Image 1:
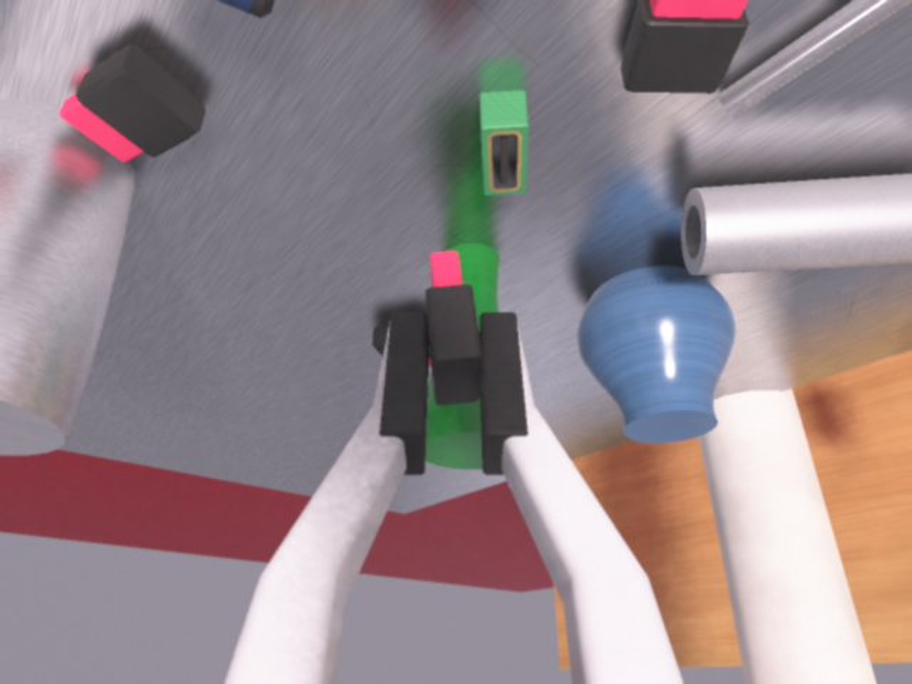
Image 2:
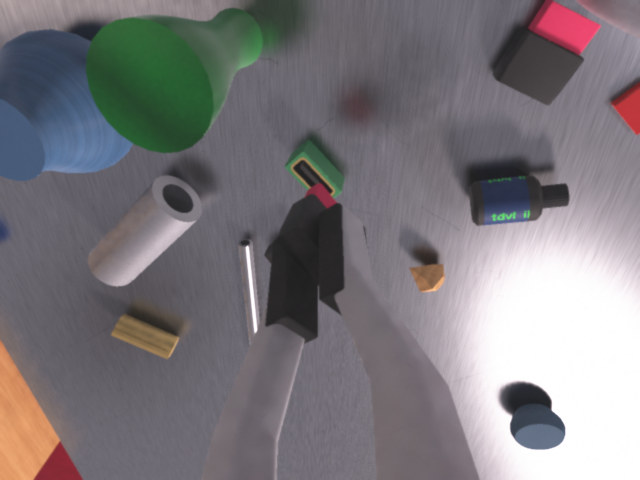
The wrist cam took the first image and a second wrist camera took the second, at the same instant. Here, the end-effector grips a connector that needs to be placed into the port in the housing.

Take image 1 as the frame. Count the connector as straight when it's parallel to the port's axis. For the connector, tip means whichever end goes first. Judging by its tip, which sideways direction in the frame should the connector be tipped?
Right
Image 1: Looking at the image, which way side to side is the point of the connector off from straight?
Left
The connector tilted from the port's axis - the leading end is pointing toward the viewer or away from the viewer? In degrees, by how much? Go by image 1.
0 deg
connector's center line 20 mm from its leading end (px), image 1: (452, 338)
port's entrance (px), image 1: (504, 163)
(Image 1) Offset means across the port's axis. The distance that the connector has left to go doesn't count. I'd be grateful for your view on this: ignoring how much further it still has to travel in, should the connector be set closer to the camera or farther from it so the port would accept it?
farther
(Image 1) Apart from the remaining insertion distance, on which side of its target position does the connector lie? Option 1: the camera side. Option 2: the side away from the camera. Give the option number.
1
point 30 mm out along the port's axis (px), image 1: (508, 239)
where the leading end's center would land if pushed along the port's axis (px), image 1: (445, 161)
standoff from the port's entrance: 43.4 mm
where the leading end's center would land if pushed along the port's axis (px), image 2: (343, 161)
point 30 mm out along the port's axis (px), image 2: (301, 209)
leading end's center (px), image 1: (444, 276)
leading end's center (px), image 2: (330, 206)
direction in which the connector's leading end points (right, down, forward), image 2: [0.24, -0.62, 0.75]
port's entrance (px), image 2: (313, 179)
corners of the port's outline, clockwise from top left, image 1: (491, 135), (518, 133), (517, 188), (492, 189)
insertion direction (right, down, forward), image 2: [0.16, -0.57, 0.81]
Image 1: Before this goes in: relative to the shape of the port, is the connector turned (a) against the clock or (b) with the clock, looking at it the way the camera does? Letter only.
b
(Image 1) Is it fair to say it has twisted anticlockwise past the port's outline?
No
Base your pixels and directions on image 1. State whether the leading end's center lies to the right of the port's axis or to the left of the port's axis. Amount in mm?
18.4 mm left
